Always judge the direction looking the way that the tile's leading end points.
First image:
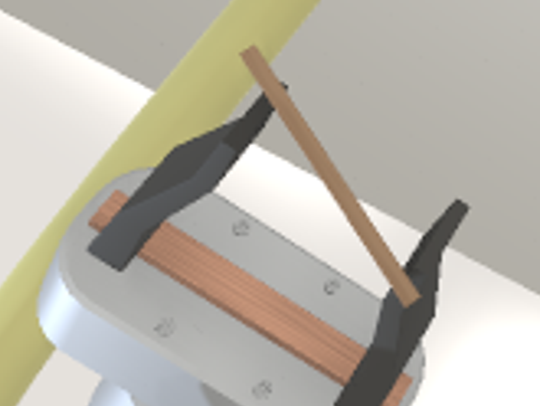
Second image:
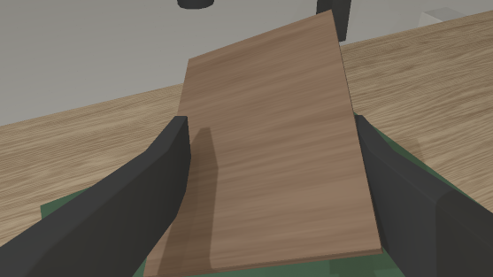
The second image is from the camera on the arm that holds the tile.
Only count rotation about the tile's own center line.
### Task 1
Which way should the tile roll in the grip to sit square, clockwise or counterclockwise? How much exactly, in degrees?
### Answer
21° clockwise
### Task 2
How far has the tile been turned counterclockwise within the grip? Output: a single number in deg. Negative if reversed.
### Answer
21
